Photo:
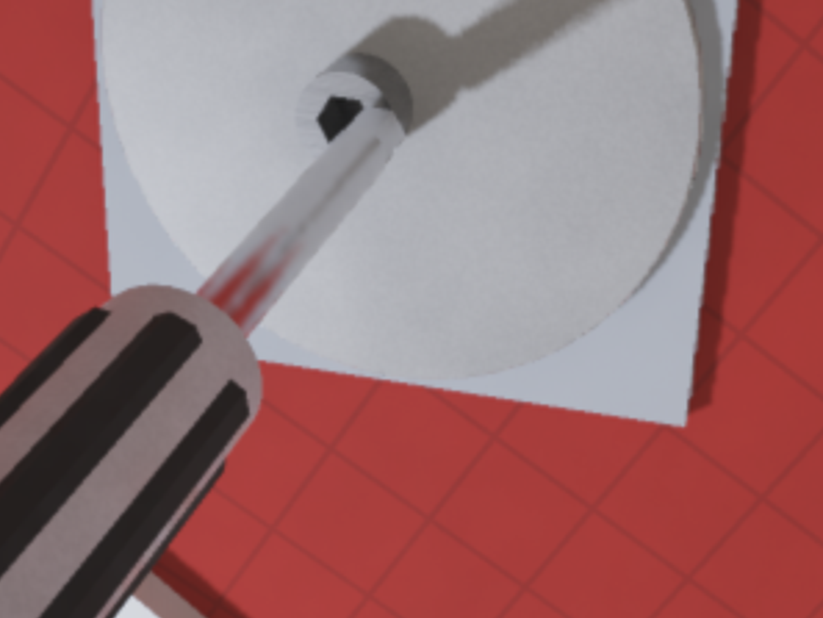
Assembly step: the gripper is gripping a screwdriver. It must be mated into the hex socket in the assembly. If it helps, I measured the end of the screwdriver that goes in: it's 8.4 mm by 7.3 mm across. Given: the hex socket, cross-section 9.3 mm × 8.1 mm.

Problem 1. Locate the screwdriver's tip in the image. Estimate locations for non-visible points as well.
(380, 130)

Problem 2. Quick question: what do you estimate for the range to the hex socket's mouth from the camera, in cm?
29.8 cm

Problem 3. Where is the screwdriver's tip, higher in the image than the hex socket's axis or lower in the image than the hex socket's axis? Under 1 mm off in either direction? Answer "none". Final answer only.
none

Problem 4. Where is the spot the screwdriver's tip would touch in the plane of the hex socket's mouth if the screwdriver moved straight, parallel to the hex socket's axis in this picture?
(383, 127)

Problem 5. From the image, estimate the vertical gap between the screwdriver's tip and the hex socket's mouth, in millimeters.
1.6

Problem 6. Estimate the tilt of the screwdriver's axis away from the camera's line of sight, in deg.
29

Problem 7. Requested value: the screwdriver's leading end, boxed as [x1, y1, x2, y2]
[359, 109, 401, 151]

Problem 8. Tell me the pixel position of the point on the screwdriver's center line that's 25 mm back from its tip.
(325, 194)

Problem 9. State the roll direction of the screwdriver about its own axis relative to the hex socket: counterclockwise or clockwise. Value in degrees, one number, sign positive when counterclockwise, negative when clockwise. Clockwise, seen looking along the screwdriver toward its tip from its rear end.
-1

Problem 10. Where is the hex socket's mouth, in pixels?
(345, 123)

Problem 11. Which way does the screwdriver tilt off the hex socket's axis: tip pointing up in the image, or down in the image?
Up

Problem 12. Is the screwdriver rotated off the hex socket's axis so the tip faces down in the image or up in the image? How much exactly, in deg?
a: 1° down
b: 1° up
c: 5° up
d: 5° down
c

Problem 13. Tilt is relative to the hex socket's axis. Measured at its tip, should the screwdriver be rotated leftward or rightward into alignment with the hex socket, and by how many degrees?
Leftward, 3°

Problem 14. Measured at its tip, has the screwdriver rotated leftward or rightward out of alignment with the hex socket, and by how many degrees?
Rightward, 3°

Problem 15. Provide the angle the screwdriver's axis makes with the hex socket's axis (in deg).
5
